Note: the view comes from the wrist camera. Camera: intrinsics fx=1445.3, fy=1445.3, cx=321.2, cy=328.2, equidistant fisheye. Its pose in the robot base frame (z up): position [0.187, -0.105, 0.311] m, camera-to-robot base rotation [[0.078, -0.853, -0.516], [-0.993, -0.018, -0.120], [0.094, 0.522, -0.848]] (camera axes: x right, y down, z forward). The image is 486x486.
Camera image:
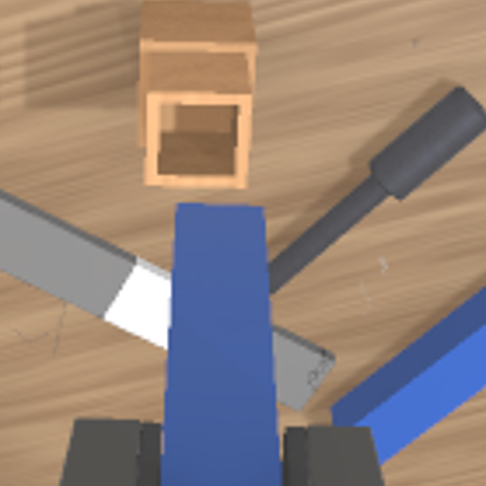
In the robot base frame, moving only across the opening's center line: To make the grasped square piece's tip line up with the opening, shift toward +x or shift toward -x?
-x

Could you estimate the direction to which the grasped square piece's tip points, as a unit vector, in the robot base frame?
[-0.02, -0.03, -1.00]

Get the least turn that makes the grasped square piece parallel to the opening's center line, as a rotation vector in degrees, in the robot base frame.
[2, -1, 0]

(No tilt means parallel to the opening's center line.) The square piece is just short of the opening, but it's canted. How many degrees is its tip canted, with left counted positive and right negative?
-2°

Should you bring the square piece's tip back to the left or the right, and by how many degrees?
The left, 2°

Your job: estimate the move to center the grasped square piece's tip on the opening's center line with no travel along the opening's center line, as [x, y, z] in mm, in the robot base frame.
[-1.2, 2.6, 0.0]

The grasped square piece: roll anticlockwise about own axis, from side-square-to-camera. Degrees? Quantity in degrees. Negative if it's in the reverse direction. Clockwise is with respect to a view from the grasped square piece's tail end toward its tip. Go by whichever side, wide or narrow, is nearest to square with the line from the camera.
-2

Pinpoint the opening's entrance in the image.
(197, 140)

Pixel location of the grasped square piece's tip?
(218, 243)

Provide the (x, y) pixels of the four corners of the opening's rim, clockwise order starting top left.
(159, 103), (239, 105), (235, 177), (157, 175)

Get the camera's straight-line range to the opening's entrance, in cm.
28.5 cm

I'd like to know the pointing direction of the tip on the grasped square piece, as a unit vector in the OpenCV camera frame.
[-0.06, -0.51, 0.86]

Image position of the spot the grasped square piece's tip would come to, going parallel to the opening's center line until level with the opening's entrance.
(211, 135)
